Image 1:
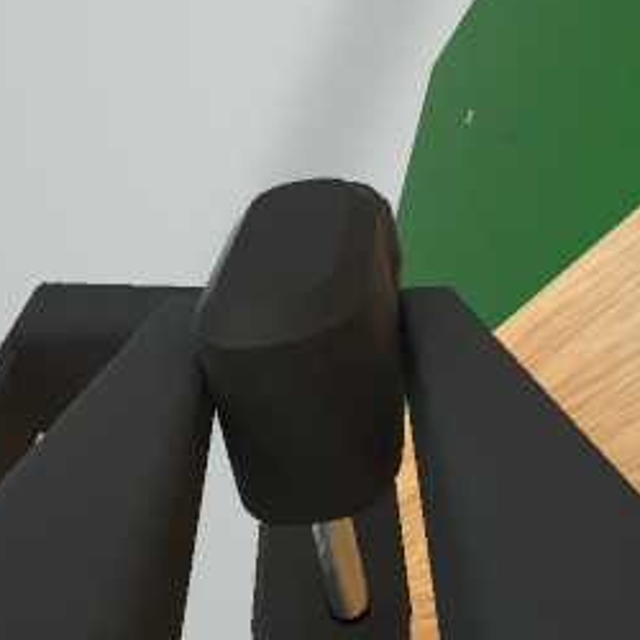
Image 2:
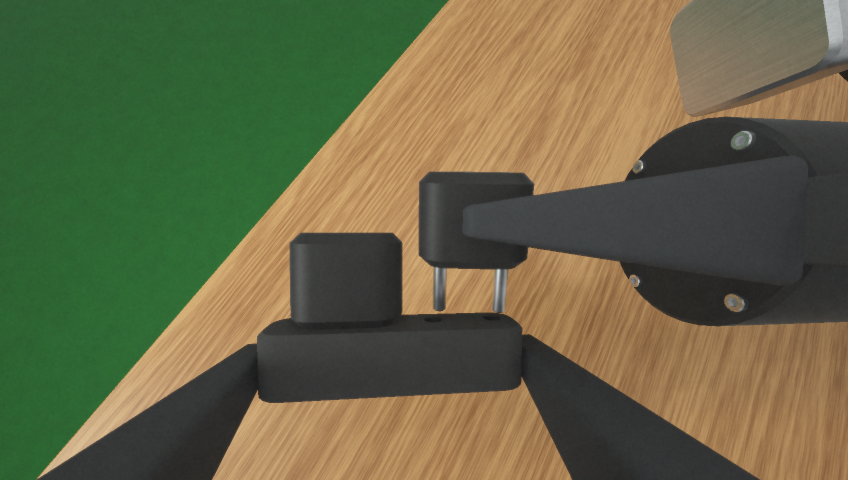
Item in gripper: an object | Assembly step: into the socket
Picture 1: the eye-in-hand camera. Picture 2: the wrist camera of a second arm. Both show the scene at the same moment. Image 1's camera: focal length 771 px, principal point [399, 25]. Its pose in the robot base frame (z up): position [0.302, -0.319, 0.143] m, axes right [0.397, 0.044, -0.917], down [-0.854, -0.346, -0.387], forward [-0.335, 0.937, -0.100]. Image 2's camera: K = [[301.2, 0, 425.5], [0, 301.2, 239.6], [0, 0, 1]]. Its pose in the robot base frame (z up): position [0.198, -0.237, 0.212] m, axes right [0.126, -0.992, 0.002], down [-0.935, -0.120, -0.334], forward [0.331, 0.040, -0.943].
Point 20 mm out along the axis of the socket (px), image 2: [463, 255]
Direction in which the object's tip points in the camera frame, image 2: [-0.01, 0.97, 0.24]
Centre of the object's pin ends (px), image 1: [357, 531]
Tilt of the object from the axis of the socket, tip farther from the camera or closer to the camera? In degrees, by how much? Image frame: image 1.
0°
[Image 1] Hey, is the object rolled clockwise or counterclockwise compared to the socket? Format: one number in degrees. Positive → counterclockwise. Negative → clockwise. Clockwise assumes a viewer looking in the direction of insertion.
-8
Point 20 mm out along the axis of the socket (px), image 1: [349, 403]
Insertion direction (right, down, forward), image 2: [0.00, 1.00, 0.04]
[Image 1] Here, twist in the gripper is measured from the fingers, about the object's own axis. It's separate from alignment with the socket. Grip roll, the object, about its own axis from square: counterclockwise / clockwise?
Clockwise
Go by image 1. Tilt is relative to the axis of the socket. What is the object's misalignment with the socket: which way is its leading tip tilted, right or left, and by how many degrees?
Right, 11 degrees
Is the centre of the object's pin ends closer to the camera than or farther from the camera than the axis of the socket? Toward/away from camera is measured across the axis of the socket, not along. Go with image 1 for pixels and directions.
Closer
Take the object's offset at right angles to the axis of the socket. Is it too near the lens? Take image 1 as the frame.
Yes
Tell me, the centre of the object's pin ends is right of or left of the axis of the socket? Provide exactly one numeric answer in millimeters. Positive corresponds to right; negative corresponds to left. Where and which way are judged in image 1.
+1.3
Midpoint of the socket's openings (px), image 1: [347, 533]
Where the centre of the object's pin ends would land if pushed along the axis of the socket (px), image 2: [468, 317]
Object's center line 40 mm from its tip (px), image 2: [474, 183]
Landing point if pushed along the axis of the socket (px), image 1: [356, 547]
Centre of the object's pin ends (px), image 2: [468, 309]
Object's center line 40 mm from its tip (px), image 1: [295, 256]
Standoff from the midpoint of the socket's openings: 2.5 mm
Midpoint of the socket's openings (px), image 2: [462, 318]
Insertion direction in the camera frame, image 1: [-0.03, 0.97, 0.24]
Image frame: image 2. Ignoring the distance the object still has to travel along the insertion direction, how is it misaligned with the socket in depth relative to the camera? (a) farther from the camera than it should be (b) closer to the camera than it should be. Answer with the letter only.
a
